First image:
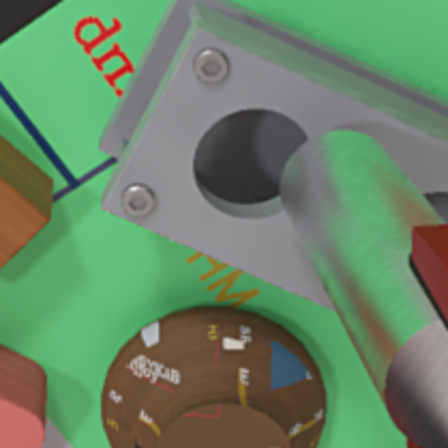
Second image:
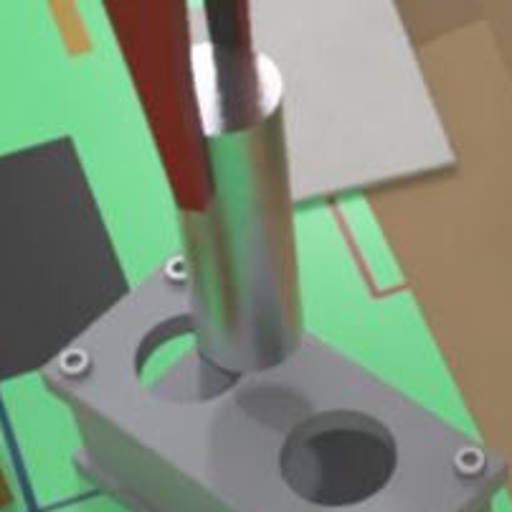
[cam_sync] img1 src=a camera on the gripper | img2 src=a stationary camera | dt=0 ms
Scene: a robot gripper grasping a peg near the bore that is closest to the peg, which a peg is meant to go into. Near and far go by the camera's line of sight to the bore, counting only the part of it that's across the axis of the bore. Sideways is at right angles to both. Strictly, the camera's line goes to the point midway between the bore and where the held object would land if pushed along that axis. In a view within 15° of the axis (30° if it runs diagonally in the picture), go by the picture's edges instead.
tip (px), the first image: (338, 185)
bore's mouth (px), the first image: (253, 164)
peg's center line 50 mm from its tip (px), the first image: (427, 323)
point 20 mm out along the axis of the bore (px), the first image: (268, 209)
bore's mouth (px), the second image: (191, 357)
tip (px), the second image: (249, 329)
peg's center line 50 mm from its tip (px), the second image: (226, 153)
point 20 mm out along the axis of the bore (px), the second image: (175, 295)
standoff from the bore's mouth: 11.9 mm
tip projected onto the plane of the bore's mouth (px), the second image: (257, 365)
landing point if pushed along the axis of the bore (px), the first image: (325, 160)
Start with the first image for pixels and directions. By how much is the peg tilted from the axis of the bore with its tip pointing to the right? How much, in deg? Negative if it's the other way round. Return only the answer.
-3
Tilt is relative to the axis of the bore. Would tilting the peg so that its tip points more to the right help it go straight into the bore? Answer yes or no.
yes
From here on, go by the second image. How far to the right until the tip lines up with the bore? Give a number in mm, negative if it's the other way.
-12.9
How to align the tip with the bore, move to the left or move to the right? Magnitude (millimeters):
left, 12.9 mm
